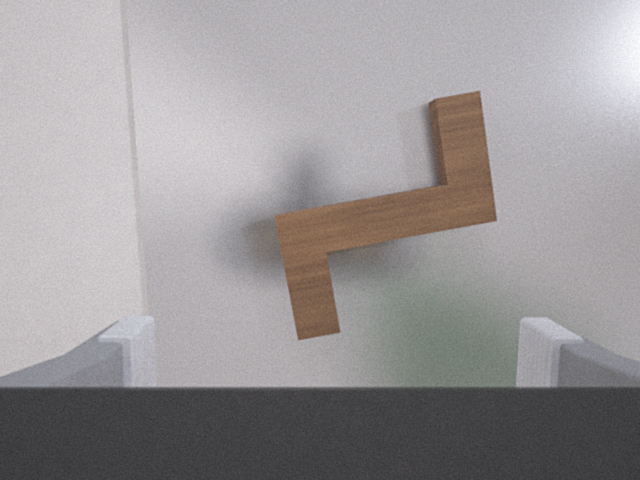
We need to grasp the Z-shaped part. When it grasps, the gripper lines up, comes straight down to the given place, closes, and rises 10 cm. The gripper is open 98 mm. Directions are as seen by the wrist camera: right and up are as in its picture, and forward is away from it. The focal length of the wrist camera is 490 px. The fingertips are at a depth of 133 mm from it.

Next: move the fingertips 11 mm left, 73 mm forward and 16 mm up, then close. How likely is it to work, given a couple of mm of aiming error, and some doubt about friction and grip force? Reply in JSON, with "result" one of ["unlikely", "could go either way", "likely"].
{"result": "could go either way"}

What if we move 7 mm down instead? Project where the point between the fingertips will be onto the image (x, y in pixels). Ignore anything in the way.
[338, 384]

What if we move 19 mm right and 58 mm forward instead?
[382, 321]

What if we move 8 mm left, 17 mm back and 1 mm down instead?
[307, 379]

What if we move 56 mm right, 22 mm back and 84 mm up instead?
[588, 10]

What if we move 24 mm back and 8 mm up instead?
[342, 348]
